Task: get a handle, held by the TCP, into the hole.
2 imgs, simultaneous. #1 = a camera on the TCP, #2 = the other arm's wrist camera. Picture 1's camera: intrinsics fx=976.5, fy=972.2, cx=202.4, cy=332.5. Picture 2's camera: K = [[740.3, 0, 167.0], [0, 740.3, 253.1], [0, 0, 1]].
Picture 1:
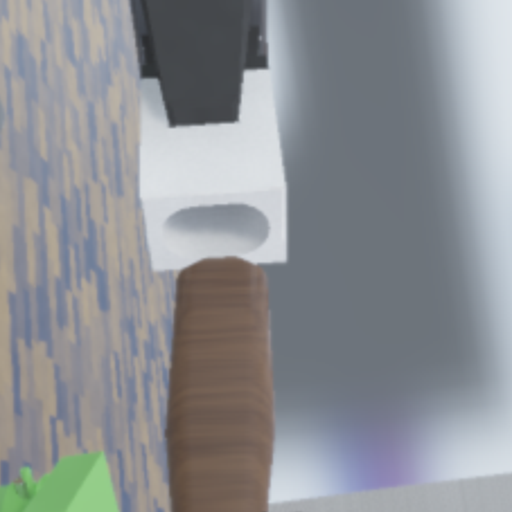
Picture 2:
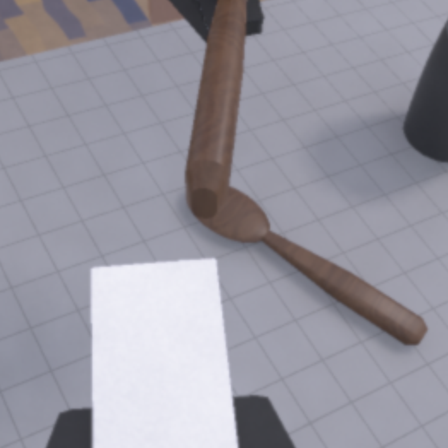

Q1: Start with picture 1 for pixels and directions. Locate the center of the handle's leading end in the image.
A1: (221, 268)
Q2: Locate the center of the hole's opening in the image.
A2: (215, 231)
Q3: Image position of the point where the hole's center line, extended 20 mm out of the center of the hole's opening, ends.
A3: (220, 312)
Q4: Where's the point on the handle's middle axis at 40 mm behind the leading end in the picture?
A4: (220, 438)
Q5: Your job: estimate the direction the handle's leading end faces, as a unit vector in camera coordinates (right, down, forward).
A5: [0.02, -0.61, 0.79]
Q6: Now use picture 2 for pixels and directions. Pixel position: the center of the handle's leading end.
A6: (204, 203)
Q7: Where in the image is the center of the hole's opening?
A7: (157, 301)
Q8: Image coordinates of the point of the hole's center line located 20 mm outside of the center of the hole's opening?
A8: (151, 205)
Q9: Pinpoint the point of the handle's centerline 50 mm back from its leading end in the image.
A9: (230, 23)
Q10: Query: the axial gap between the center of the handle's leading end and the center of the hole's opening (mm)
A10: 18.9 mm
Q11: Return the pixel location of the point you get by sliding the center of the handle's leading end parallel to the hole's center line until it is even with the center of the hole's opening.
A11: (214, 295)
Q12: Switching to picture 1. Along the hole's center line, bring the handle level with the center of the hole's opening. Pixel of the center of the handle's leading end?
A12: (216, 192)
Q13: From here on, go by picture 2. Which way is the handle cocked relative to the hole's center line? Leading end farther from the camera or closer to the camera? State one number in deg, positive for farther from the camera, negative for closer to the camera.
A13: -2.6
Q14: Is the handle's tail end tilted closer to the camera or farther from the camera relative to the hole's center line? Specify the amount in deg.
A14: Farther, 2.6°
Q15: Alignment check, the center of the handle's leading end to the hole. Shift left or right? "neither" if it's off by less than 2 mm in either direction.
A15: Left
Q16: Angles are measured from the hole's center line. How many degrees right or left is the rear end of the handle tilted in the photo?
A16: 11.7° right.
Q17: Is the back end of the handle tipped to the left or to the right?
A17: right
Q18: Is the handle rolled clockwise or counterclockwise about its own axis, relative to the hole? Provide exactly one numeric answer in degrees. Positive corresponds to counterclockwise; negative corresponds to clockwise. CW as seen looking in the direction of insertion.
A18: 0.0
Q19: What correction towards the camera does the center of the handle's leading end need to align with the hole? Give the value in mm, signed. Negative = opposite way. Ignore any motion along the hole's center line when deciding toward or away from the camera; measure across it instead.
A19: -0.5
